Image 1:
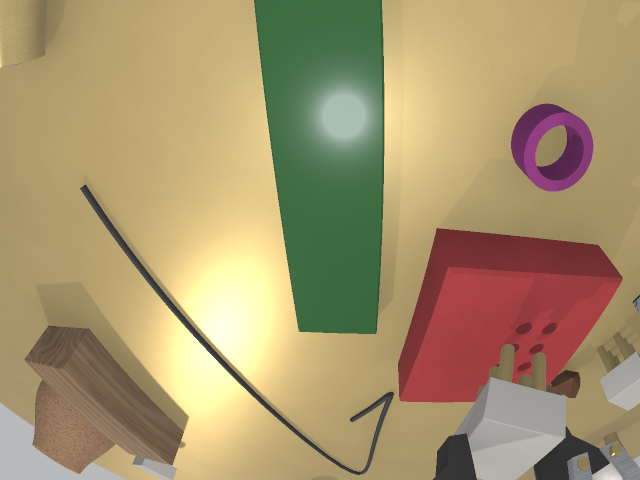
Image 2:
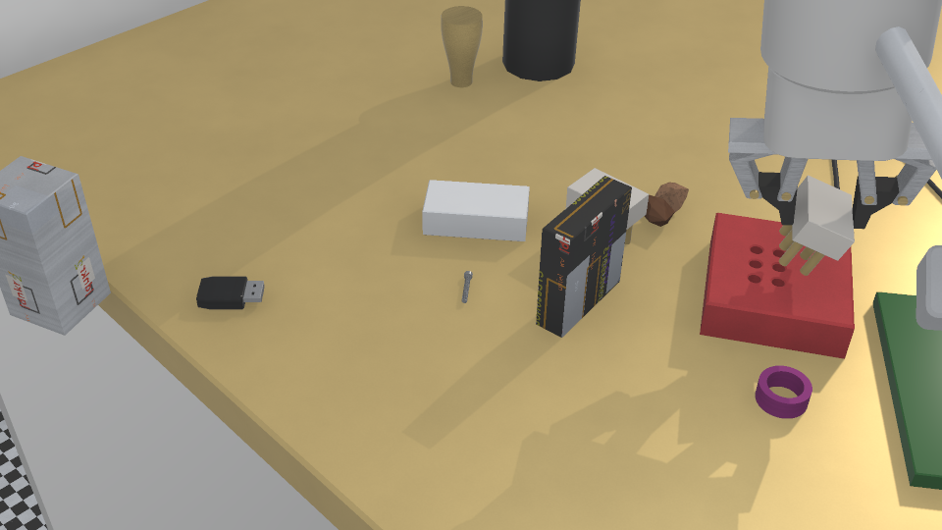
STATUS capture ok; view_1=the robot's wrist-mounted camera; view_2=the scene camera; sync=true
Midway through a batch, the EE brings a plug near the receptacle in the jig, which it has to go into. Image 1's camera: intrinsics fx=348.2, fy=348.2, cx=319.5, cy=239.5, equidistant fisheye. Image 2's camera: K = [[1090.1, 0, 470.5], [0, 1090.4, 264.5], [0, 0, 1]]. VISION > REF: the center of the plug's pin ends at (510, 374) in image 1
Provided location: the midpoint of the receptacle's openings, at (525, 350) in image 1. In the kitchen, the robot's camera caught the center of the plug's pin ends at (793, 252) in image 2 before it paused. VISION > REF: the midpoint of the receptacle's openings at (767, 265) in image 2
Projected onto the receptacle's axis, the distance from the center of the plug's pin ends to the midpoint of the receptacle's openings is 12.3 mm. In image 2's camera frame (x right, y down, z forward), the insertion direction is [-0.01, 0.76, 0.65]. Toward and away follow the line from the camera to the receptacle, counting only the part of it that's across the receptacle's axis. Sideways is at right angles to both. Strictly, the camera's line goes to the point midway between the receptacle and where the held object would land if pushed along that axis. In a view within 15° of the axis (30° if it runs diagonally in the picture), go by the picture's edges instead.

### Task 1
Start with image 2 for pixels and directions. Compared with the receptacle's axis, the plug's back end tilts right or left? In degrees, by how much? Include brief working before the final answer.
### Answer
Leading end at (793, 252)
30 mm back along its center line: (826, 212)
If it were straight, that would be at (805, 205)
The difference has a component of 22.3 px right
At about 2.11 px/mm, that's 22.3 / 2.11 = 10.6 mm
Its back end leans asin(10.6 / 30) = 21° that way, so its leading end points left
So: right, 21 deg

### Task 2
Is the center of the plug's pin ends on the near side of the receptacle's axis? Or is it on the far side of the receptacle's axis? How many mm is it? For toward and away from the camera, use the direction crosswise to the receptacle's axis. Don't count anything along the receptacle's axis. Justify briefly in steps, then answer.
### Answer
Image 2: leading end at (793, 252), receptacle at (767, 265)
Image 1: leading end at (510, 374), receptacle at (525, 350)
Let g be the gap along the axis, d the offset away from image 2's camera, and s the offset to the right in image 2
s ≈ 11.1 mm
In image 2 it looks 9.4 mm out along the axis: 0.78 g + 0.62 d - 0.01 s = 9.4
In image 1 it looks -7.8 mm across the axis (right is positive): -0.7 d - 0.72 s = -7.8
Solving: g = 12.4 mm, d = -0.3 mm
So: near side, 0.3 mm

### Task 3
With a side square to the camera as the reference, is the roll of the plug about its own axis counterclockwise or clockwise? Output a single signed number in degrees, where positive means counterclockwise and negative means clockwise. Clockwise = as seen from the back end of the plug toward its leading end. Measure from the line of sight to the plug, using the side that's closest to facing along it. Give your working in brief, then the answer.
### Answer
Across its leading end, its midline runs from (780, 246) to (806, 258)
Square to the camera, that would run from (781, 242) to (805, 261)
So it's rolled about 24° counterclockwise
So: 24

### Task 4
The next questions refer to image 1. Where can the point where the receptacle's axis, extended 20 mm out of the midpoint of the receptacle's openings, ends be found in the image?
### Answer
(539, 393)

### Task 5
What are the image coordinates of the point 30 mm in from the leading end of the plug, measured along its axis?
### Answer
(500, 447)

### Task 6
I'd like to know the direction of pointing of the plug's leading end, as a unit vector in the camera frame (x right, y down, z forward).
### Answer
[0.45, -0.48, 0.75]

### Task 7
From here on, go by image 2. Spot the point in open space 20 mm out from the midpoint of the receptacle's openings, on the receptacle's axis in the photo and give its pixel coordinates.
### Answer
(774, 235)

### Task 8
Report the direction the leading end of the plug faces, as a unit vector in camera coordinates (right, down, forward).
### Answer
[-0.35, 0.64, 0.68]

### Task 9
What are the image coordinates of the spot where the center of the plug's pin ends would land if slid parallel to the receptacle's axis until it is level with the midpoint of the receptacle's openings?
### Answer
(788, 270)

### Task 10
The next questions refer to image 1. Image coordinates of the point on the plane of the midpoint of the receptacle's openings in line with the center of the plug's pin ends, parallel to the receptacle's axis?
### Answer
(502, 348)

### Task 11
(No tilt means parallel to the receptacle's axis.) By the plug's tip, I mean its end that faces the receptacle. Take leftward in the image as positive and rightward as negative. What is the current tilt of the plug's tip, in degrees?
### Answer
-16°

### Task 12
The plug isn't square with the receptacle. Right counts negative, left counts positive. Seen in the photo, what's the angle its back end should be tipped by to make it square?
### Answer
-16°

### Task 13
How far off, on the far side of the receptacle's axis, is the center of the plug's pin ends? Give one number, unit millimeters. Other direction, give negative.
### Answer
-7.6

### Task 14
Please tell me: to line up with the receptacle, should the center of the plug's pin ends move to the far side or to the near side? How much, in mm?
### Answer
far side, 7.6 mm

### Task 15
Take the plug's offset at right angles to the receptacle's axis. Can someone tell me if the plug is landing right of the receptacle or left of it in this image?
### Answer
It's landing left of it.

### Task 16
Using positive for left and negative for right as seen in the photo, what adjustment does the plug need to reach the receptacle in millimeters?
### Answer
-8.1 mm
